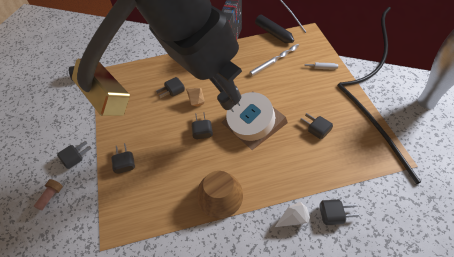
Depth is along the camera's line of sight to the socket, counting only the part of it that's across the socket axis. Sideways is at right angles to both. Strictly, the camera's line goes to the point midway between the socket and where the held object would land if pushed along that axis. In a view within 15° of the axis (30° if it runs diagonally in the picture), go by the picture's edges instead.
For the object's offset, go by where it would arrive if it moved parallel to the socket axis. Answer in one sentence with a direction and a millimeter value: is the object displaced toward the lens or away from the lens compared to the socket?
It is displaced 8.5 mm away from the lens.
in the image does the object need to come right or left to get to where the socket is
right
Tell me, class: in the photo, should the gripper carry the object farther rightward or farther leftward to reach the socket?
It should carry it farther rightward.
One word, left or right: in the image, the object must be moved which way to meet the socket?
right
